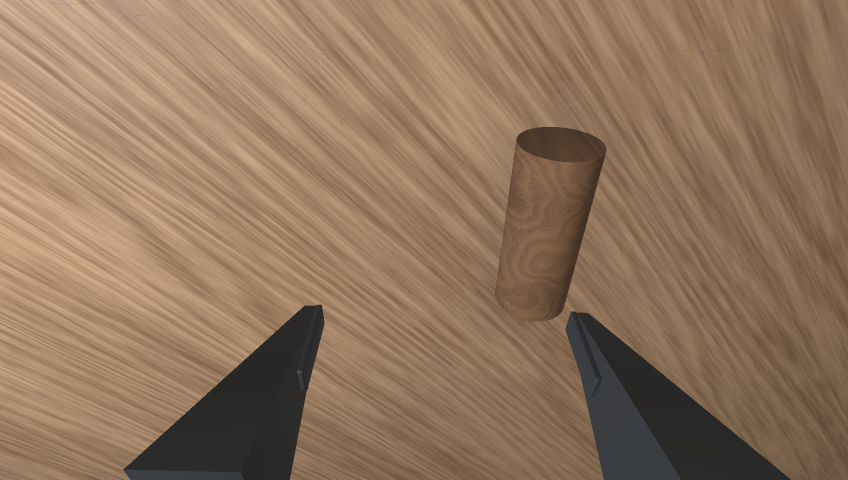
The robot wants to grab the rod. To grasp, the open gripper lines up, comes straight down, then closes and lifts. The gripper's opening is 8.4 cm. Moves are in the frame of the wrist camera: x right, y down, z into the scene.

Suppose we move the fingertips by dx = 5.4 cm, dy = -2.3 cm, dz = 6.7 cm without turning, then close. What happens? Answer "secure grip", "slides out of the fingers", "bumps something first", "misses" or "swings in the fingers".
slides out of the fingers
